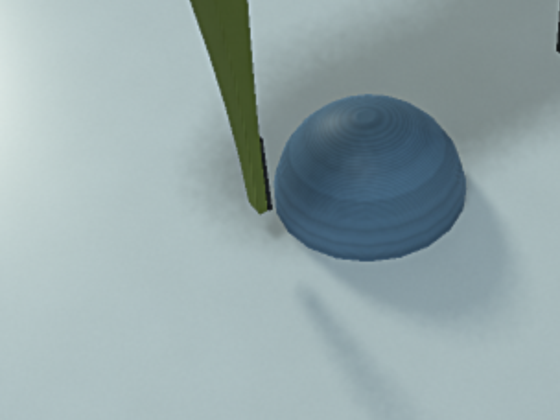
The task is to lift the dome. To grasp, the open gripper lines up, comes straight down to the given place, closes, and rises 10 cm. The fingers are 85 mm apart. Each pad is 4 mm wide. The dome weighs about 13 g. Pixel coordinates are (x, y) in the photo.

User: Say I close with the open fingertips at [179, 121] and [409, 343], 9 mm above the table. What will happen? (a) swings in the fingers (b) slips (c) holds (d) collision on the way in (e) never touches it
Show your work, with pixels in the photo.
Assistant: Way in: clear.
Between the pads: nothing. They close 4 mm to the side of it.
Answer: e
